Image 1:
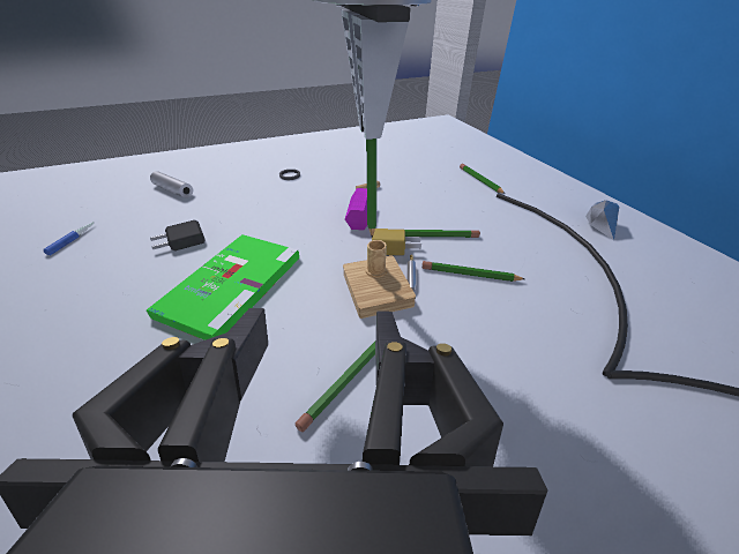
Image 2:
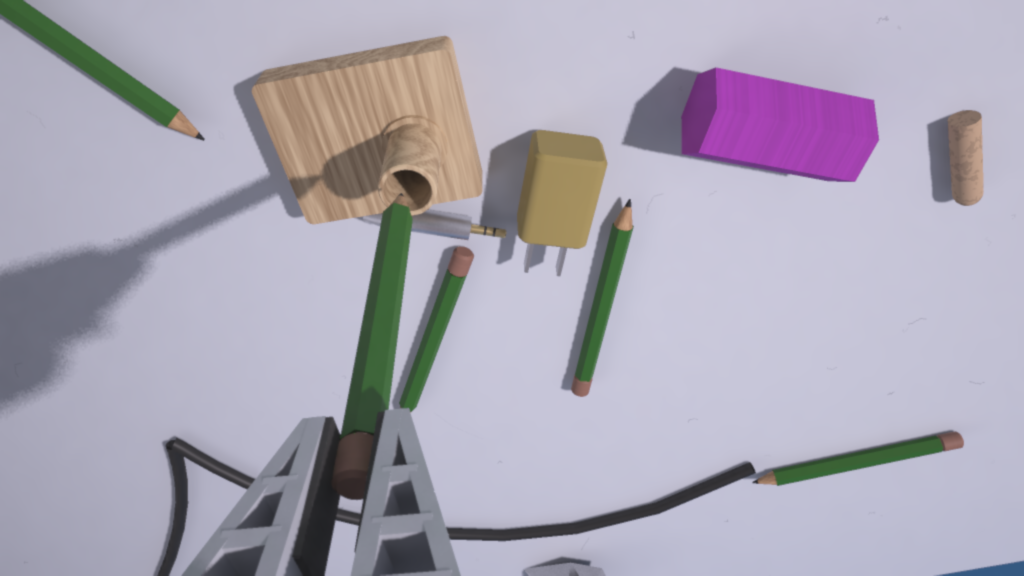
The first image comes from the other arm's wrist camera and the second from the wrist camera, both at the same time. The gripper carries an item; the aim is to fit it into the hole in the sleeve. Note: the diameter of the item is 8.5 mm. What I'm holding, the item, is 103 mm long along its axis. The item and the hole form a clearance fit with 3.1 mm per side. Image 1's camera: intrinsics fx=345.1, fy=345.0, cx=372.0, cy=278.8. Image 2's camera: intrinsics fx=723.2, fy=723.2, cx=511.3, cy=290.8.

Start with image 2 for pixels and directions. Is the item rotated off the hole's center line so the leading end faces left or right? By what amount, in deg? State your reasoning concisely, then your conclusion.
Leading end at (401, 194)
50 mm back along its center line: (384, 301)
If it were straight, that would be at (381, 303)
The difference has a component of 2.6 px right
At about 4.29 px/mm, that's 2.6 / 4.29 = 0.6 mm
Its tail end leans asin(0.6 / 50) = 1° that way, so its leading end points left
Answer: 1° left
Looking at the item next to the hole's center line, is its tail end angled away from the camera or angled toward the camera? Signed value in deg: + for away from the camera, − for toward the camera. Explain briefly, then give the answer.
Leading end at (401, 194)
50 mm back along its center line: (384, 301)
If it were straight, that would be at (381, 303)
The difference has a component of 2.1 px toward the camera
At about 3.24 px/mm, that's 2.1 / 3.24 = 0.6 mm
Its tail end leans asin(0.6 / 50) = 1° that way, so its leading end points away from the camera
Answer: -1
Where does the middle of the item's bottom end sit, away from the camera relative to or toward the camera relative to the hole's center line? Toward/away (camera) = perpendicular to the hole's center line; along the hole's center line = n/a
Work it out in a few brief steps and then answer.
Image 2: leading end at (401, 194), hole at (407, 191)
Image 1: leading end at (372, 237), hole at (376, 245)
Let g be the gap along the axis, d the offset away from image 2's camera, and s the offset to the right in image 2
s ≈ -1.6 mm
In image 2 it looks 1.2 mm out along the axis: 0.52 g + 0.86 d + 0.01 s = 1.2
In image 1 it looks 7.0 mm out along the axis: 0.81 g - 0.06 d + 0.58 s = 7.0
Solving: g = 9.5 mm, d = -4.3 mm
Answer: Toward
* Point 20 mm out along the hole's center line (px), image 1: (377, 226)
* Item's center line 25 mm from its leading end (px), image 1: (372, 213)
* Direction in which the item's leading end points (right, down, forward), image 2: [-0.04, -0.61, 0.79]
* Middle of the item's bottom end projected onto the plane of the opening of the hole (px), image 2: (404, 178)
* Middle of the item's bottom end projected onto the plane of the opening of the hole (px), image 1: (372, 245)
